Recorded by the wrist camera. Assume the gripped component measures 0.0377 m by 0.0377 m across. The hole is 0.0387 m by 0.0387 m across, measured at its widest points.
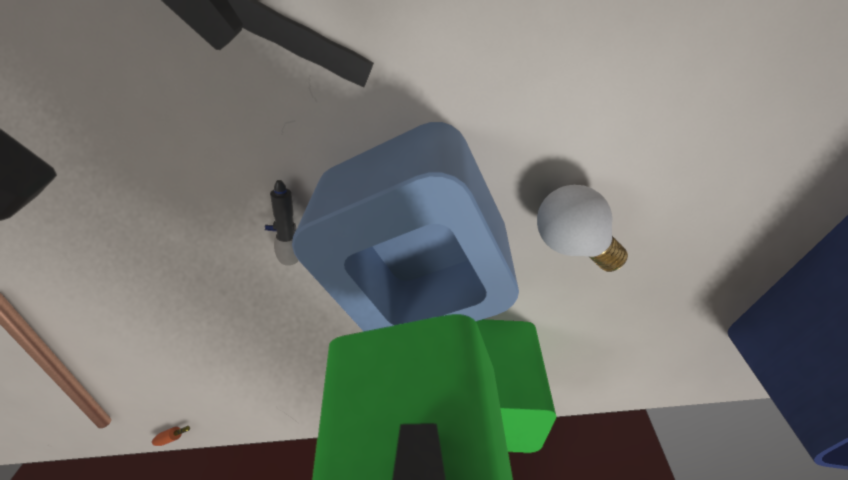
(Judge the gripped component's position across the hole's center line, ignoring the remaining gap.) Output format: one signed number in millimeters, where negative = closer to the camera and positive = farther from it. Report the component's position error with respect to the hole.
-2.2
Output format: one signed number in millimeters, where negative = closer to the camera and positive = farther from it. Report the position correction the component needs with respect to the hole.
2.2
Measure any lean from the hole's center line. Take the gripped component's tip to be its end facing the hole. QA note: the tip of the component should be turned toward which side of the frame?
Right
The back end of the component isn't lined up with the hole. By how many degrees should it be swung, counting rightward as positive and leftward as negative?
-4.8°
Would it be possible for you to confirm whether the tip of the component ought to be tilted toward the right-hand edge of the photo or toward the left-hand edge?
It ought to be tilted toward the right-hand edge.
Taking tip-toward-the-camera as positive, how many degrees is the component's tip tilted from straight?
8.6 degrees
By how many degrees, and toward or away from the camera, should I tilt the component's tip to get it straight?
8.6 degrees, away from the camera.
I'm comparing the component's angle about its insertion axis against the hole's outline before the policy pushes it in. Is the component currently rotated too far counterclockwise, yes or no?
No.
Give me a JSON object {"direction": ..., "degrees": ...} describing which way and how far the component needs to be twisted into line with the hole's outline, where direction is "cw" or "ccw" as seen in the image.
{"direction": "ccw", "degrees": 10.6}
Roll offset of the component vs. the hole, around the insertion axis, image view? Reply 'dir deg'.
cw 10.6
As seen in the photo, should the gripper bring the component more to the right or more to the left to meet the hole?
It should bring it more to the left.
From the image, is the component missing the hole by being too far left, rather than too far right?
No
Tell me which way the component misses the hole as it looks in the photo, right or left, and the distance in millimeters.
Right, 1.3 millimeters
